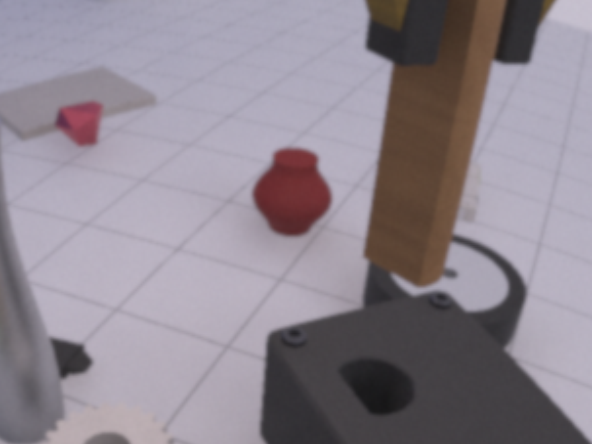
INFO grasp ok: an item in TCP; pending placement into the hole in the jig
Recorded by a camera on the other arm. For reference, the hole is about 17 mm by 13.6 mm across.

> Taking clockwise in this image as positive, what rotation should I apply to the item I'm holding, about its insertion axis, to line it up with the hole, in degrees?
+21.3°

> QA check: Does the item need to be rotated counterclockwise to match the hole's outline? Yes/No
No

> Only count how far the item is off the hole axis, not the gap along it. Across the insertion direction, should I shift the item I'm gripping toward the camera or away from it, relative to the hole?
I should shift it toward the camera.

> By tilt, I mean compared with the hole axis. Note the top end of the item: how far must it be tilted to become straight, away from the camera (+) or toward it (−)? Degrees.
1.5°

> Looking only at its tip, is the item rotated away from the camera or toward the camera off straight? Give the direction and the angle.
Away from the camera, 1.5°
